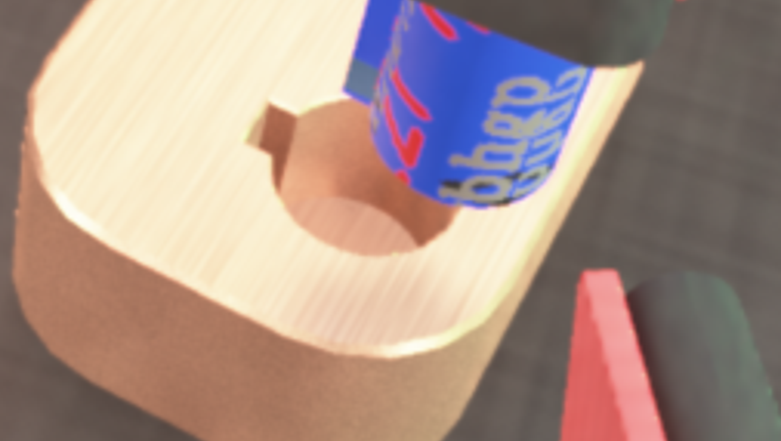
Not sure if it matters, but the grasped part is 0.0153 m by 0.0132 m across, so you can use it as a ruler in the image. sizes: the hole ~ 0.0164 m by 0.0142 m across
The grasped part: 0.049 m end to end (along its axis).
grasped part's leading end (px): [463, 134]
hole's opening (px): [367, 173]
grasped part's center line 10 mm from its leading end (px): [496, 41]
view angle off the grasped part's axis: 40 deg
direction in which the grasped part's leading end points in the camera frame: [-0.10, 0.64, 0.76]
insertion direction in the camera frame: [-0.08, 0.62, 0.78]
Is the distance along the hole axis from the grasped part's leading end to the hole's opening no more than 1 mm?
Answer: no
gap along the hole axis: 12.6 mm
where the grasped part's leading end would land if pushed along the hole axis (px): [428, 235]
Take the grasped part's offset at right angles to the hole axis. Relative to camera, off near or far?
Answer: Near
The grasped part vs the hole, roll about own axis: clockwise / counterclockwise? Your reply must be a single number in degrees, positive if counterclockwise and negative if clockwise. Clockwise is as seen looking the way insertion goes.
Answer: 0
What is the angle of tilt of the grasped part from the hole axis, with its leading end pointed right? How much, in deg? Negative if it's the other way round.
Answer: -1
